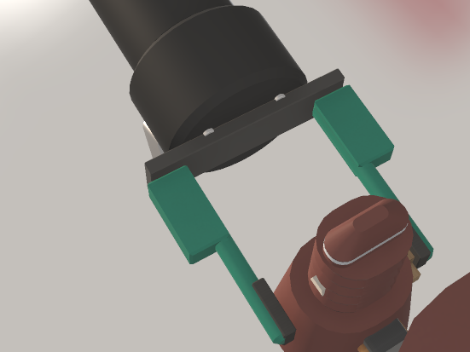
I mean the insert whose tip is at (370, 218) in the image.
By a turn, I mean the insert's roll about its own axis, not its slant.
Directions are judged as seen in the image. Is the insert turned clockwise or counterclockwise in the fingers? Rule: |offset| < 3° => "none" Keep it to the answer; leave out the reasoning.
none
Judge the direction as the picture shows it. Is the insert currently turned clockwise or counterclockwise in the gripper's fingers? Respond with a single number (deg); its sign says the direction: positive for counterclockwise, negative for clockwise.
2
